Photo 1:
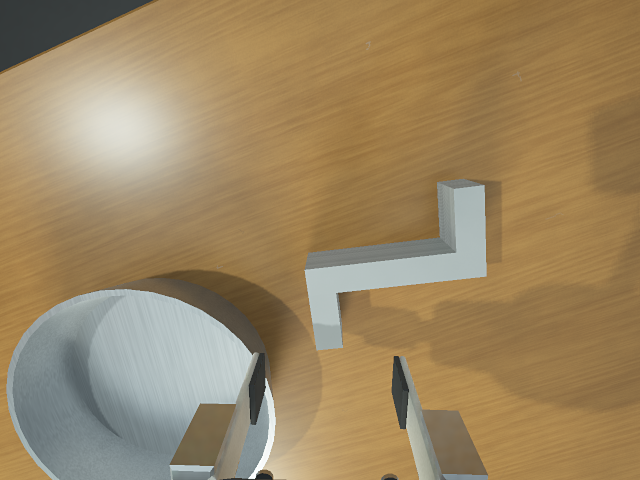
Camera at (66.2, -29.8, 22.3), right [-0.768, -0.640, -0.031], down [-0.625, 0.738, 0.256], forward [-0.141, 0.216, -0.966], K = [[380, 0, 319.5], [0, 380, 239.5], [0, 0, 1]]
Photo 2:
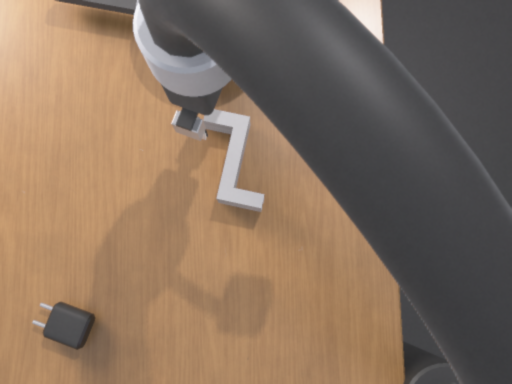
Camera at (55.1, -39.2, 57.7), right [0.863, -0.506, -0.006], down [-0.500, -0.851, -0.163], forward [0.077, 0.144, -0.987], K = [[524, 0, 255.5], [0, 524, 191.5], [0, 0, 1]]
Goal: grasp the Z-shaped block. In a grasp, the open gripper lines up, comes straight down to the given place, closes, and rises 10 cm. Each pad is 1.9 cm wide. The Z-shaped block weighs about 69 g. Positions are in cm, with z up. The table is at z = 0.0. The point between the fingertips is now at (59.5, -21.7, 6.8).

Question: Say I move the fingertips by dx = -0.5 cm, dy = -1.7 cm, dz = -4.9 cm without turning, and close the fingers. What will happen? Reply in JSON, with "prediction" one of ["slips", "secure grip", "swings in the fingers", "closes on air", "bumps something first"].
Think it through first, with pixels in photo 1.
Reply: Open fingertips: (304, 306) and (406, 308)
Their height above the table: 1.9 cm
Way in: clear.
The fingers overlap it by 1.3 cm from their tips.
Width at the pads: 1.8 cm
Once gripped, the pads press on it head-on.
Weight: about 69 g
Center of mass: (390, 263), 4.5 cm horizontally from the middle of where it's gripped
The pads can hold that.
Answer: {"prediction": "secure grip"}

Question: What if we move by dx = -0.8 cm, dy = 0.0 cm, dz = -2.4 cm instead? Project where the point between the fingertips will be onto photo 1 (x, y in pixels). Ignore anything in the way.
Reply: (340, 353)

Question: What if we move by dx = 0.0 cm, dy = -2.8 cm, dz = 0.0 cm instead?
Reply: (369, 330)

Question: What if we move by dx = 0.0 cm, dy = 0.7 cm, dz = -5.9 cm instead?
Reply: (321, 323)

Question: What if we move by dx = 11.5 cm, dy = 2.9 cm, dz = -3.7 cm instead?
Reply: (129, 241)

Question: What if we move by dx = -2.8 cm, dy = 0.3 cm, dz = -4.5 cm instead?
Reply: (362, 357)

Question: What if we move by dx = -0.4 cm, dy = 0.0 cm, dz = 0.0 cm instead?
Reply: (334, 376)

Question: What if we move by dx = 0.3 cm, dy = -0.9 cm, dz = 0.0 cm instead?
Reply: (336, 355)
